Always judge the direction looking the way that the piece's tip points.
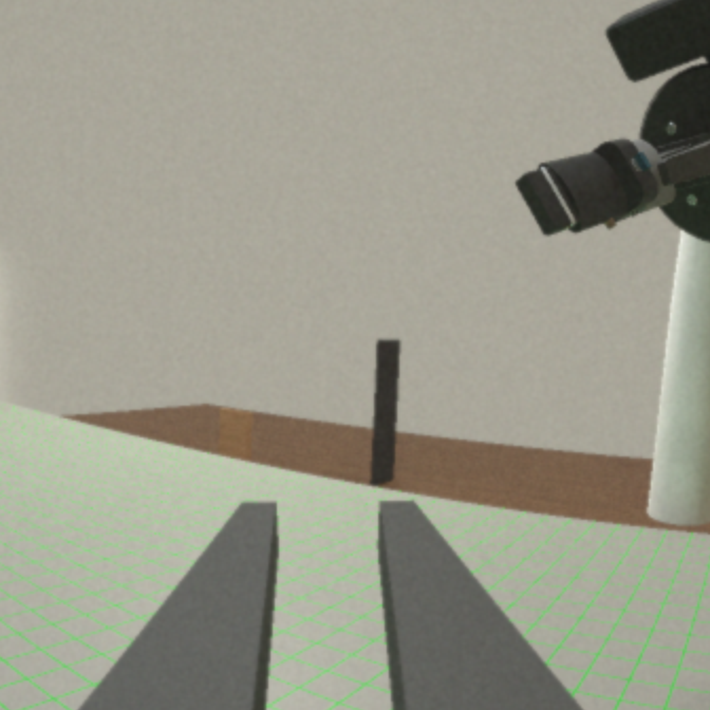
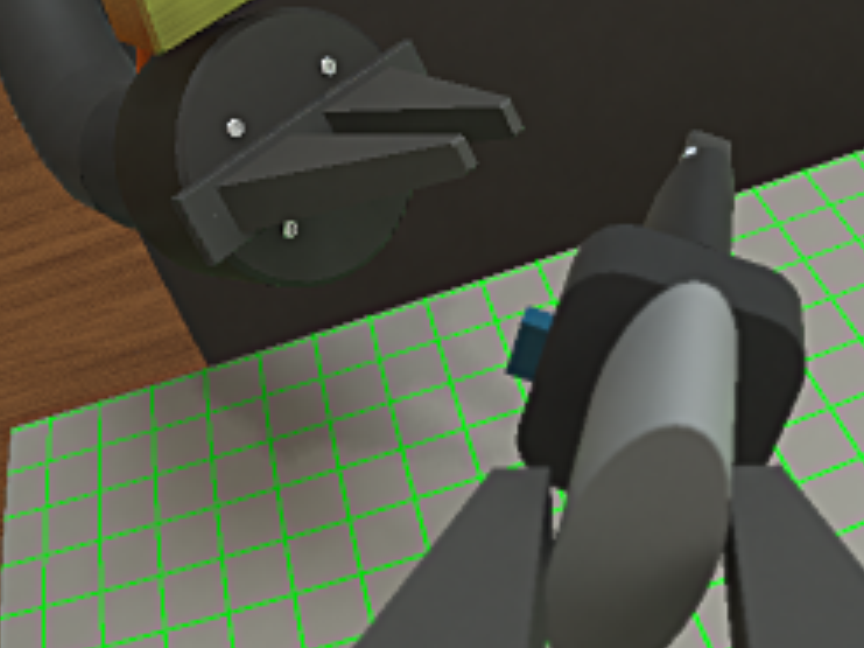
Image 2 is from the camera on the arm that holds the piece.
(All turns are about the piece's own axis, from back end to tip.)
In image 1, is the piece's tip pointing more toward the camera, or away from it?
toward

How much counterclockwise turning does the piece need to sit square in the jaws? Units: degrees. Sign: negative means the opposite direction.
18

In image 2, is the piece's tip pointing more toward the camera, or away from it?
away
